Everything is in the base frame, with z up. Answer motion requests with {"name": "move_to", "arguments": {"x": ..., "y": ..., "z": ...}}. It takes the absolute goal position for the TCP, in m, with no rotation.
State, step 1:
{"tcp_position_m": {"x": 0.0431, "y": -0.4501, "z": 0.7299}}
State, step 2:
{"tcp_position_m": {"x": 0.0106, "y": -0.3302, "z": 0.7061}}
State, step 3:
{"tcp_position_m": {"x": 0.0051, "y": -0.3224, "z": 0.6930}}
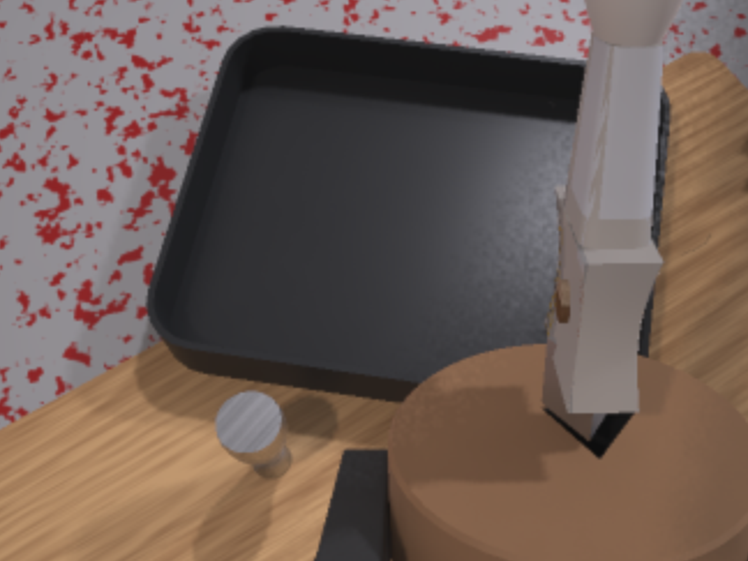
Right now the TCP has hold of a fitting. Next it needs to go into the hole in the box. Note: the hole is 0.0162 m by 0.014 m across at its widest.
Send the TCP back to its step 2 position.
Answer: {"name": "move_to", "arguments": {"x": 0.0106, "y": -0.3302, "z": 0.7061}}

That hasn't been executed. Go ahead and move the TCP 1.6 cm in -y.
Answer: {"name": "move_to", "arguments": {"x": 0.0051, "y": -0.3384, "z": 0.6930}}
